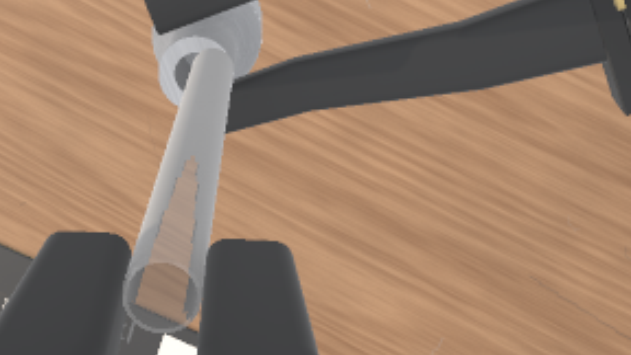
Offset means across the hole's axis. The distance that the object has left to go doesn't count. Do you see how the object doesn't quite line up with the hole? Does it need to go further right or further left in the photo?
It needs to go further left.
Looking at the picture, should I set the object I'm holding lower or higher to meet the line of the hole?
lower
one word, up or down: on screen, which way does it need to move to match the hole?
down
